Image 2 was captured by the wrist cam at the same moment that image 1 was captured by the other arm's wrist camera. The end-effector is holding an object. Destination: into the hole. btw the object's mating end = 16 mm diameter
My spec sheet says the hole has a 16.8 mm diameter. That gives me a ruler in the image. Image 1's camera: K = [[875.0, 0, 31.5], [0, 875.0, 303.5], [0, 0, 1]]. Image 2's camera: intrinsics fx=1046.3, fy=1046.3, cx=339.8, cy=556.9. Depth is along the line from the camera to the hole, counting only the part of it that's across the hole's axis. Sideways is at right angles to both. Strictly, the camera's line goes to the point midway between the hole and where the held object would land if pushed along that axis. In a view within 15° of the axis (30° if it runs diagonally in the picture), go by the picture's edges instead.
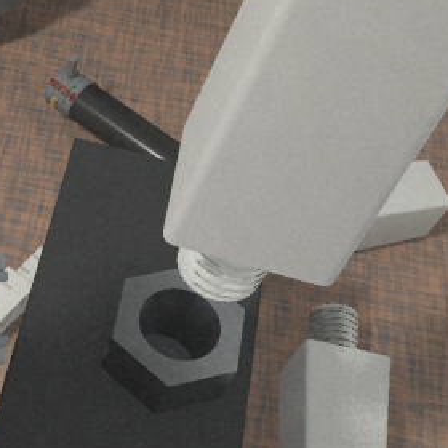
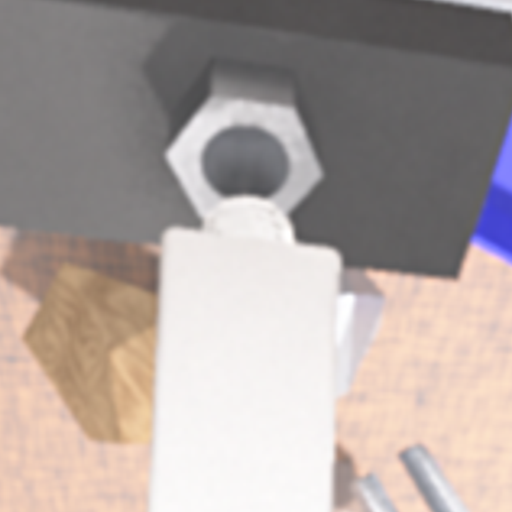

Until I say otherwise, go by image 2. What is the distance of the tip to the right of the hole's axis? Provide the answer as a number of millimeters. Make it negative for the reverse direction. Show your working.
Tip at [247, 234], hole at [245, 165]
Gap along the axis ≈ 22.3 mm
Pushed straight in, it lands at [248, 157]
Its miss has a component of 3.2 px to the right
Scale that way ≈ 5.4 px/mm
Offset = 3.2 / 5.4 = 0.6 mm
So: +0.6

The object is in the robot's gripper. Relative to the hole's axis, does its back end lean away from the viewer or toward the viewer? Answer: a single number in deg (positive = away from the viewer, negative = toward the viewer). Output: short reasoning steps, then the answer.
If it were straight, the object would be seen about 38° from end-on
It's seen about 36° from end-on
Its back end leans 38 - 36 = 2° toward the viewer, so its tip points away from the viewer
So: -2

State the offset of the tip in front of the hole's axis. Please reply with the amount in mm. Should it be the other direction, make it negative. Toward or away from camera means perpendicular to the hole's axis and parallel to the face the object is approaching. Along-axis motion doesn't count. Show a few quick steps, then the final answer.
Image 2: tip at [247, 234], hole at [245, 165]
Image 1: tip at [218, 267], hole at [179, 323]
Let g be the gap along the axis, d the offset away from image 2's camera, and s the offset to the right in image 2
s ≈ 0.6 mm
In image 2 it looks 11.2 mm out along the axis: 0.56 g + 0.83 d = 11.2
In image 1 it looks 12.1 mm out along the axis: 0.54 g - 0.27 d - 0.8 s = 12.1
Solving: g = 22.5 mm, d = -1.7 mm
So: +1.7
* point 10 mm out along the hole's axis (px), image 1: [192, 298]
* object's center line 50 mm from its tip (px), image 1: [334, 57]
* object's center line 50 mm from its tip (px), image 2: [238, 445]
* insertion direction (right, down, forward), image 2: [-0.04, -0.82, 0.58]
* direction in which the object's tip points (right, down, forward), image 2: [-0.03, -0.80, 0.60]
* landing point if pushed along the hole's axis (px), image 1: [187, 327]

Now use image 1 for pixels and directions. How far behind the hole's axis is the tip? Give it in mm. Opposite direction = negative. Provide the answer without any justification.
0.0
